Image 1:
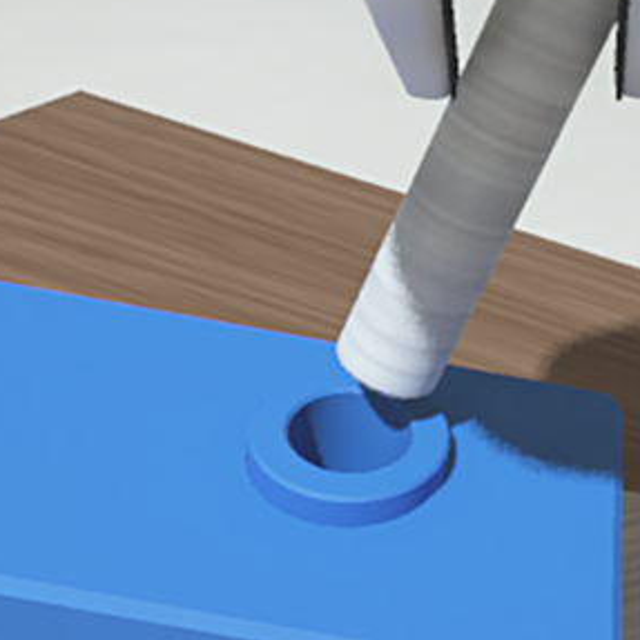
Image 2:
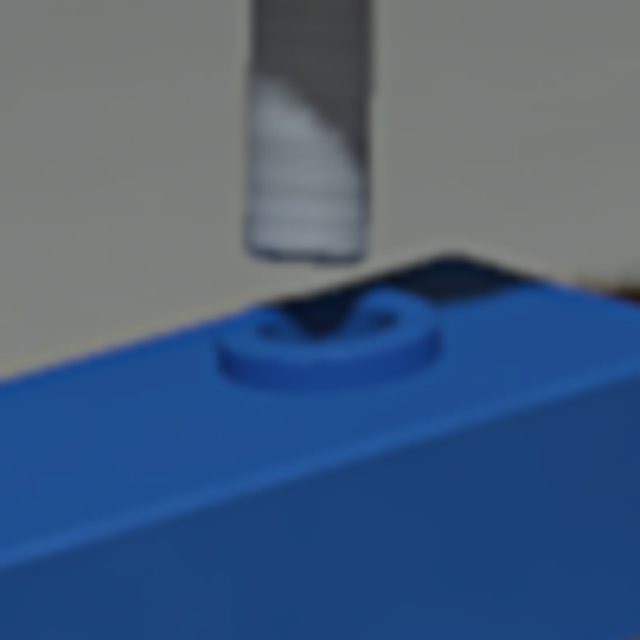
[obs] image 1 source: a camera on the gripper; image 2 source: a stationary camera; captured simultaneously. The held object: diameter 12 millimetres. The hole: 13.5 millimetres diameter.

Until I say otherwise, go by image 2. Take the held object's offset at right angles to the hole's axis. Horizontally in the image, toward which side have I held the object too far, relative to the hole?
The left.
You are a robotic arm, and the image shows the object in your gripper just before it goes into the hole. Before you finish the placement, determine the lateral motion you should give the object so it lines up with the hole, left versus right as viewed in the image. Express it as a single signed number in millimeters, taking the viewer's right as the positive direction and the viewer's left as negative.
+1 mm
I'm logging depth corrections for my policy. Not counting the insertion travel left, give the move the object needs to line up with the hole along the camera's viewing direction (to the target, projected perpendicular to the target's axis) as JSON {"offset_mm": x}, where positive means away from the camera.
{"offset_mm": -5}
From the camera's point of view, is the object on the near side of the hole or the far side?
The far side.
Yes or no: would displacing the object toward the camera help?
Yes
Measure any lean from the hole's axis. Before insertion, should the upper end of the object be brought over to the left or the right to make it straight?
left
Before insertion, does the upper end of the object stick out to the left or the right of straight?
right
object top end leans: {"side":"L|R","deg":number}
{"side":"R","deg":8}
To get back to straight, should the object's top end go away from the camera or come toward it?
Toward
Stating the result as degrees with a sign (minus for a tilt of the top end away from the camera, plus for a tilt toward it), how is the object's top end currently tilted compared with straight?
-15°
